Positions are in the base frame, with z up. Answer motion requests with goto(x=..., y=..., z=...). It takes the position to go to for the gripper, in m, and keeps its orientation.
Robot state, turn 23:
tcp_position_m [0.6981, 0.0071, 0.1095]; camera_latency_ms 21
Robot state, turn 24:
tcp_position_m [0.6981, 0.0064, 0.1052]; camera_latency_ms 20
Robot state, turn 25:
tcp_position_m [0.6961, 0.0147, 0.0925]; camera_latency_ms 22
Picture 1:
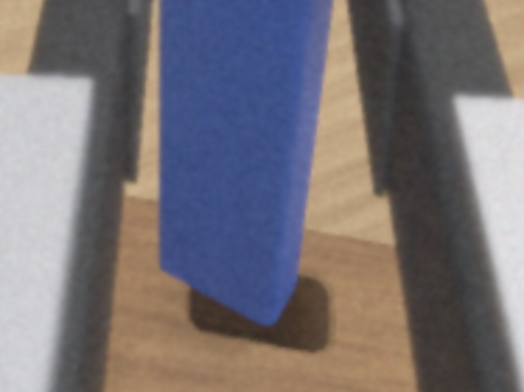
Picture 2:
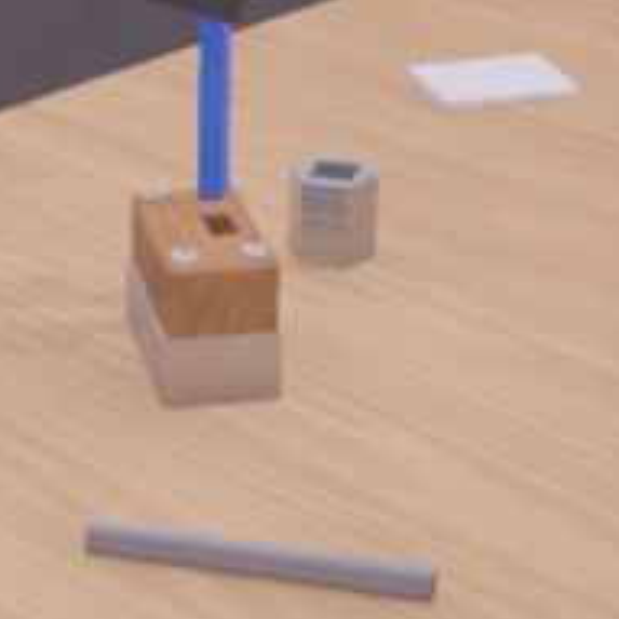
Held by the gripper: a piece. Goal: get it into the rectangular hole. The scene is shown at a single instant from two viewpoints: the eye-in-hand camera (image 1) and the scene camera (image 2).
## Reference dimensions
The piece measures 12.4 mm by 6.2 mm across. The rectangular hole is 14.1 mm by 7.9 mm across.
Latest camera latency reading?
22 ms
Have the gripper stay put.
goto(x=0.6961, y=0.0147, z=0.0925)
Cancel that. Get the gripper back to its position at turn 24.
goto(x=0.6981, y=0.0064, z=0.1052)
